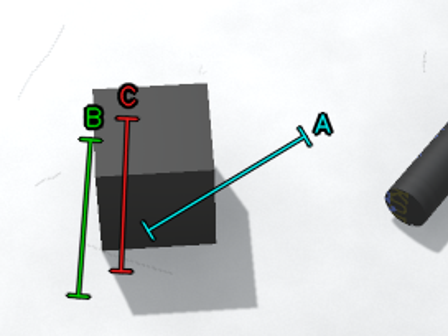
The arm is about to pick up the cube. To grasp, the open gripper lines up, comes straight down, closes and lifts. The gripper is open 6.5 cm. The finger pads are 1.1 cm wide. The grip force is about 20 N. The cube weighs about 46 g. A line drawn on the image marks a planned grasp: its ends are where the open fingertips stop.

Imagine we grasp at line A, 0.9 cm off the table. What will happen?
A finger hits the cube on the way in.
